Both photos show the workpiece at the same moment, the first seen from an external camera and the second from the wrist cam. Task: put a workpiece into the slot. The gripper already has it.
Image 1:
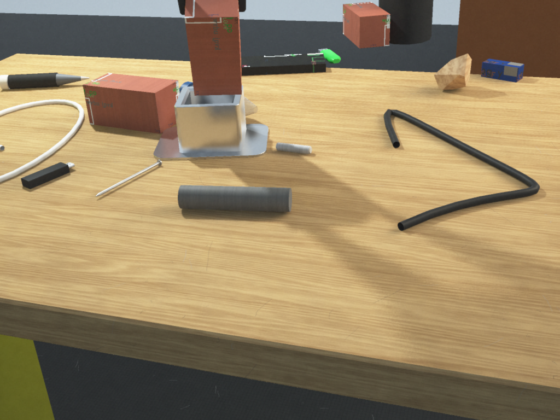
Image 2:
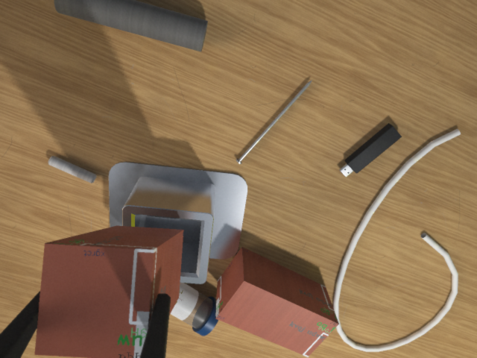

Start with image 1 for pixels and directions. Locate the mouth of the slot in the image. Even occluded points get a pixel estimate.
[209, 95]

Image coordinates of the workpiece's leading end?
[218, 78]

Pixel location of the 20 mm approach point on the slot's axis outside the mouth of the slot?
[207, 73]

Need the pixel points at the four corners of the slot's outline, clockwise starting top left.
[189, 88], [234, 87], [231, 102], [183, 104]

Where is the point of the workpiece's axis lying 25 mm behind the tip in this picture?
[216, 57]

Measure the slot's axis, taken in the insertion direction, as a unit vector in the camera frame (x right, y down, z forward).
[0.04, 0.88, 0.47]

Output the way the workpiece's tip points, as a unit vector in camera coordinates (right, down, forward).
[-0.02, 0.56, 0.83]

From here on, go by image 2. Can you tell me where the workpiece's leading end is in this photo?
[147, 261]

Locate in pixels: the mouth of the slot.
[166, 247]

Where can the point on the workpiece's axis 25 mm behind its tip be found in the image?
[136, 269]

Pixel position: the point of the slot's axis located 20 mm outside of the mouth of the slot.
[161, 267]

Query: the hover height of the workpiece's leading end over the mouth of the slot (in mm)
15

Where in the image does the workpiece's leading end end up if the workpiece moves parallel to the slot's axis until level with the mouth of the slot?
[152, 246]

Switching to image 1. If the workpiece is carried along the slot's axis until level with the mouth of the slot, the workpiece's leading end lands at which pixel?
[219, 94]

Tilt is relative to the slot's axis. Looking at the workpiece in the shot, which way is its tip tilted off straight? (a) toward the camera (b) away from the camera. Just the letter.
b

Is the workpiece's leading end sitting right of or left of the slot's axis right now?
right

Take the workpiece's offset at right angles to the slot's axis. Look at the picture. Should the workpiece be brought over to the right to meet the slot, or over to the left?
left

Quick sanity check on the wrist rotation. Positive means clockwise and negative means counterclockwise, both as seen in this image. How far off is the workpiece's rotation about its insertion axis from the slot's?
-3°

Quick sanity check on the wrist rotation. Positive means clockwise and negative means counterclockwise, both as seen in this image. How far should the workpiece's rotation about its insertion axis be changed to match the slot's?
3°

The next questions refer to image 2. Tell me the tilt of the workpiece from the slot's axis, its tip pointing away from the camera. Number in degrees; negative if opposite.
26

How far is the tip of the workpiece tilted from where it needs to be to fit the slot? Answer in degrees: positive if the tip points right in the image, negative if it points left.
+9°

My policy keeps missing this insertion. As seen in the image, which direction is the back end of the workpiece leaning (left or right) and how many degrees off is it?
Left, 9 degrees
